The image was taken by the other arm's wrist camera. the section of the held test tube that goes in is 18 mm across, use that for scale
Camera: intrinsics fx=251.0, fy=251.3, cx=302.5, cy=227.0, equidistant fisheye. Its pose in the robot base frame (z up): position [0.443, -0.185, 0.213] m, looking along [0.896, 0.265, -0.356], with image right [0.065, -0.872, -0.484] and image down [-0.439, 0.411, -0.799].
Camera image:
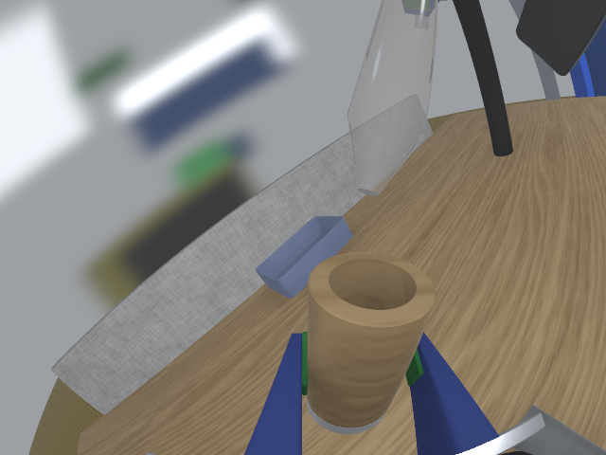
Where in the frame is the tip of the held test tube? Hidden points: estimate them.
x=367, y=192

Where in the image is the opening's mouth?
x=373, y=280

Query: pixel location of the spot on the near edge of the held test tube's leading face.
x=368, y=190

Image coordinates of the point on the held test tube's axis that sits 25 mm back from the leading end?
x=392, y=95

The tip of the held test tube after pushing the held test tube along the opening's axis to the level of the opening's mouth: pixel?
x=358, y=278

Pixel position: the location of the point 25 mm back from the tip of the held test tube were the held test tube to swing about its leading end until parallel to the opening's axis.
x=371, y=71

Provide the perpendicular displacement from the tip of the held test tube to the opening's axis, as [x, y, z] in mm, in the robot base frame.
[-1.2, -3.0, -1.5]

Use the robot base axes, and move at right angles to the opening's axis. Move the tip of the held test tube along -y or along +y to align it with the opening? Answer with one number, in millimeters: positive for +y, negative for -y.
-3.0

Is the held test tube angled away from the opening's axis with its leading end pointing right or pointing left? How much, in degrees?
11° left

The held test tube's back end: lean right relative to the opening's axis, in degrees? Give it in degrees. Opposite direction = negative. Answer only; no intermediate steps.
11

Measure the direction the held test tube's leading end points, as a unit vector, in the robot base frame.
[-0.45, 0.66, -0.61]

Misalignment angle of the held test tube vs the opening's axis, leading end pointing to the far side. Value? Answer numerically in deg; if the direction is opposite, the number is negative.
-27

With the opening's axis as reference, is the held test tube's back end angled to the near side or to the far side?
far side
